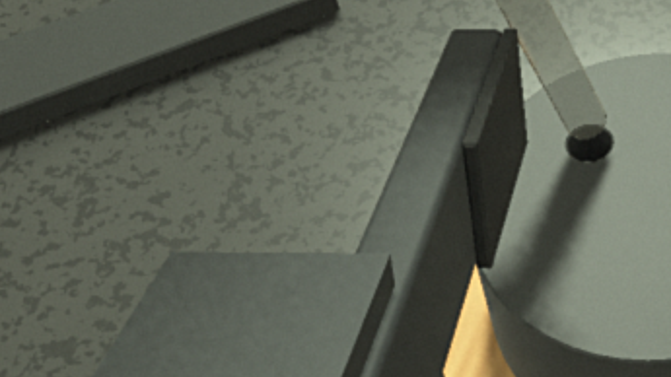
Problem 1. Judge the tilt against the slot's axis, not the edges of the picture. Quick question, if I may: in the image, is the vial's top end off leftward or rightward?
It is off 14° leftward.
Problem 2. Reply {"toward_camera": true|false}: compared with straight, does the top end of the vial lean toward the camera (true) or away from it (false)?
{"toward_camera": false}
